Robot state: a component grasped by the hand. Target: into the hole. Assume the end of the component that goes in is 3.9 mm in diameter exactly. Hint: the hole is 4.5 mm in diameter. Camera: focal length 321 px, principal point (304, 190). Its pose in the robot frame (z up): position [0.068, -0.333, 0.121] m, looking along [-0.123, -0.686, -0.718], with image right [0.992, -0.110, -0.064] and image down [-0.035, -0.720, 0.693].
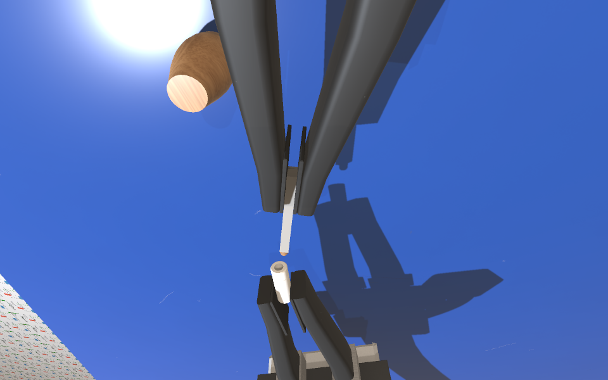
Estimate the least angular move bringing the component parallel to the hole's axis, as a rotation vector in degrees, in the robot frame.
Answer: [4, 2, 12]
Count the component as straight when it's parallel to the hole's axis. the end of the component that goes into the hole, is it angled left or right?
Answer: left
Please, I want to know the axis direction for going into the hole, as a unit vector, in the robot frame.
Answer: [0.00, -0.99, 0.14]
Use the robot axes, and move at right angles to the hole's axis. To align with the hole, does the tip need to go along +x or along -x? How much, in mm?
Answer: 4 mm -x
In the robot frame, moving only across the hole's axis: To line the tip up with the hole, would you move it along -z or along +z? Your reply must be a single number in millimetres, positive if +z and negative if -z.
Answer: -1
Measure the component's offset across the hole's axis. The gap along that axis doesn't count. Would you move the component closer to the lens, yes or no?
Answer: No
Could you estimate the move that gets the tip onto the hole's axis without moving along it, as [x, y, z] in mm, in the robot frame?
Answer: [-4.2, -0.2, -1.4]
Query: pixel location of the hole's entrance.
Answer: (278, 267)
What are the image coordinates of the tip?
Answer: (283, 253)
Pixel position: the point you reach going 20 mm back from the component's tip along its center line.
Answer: (287, 219)
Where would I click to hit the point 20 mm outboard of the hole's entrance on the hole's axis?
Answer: (272, 237)
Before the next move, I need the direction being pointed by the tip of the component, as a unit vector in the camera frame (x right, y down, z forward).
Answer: [-0.11, 0.83, 0.54]
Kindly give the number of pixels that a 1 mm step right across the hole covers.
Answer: 2.1
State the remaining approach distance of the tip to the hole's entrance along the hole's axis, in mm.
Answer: 11 mm
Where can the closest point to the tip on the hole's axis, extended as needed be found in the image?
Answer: (275, 251)
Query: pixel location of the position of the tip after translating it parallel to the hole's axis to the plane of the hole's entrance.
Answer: (286, 269)
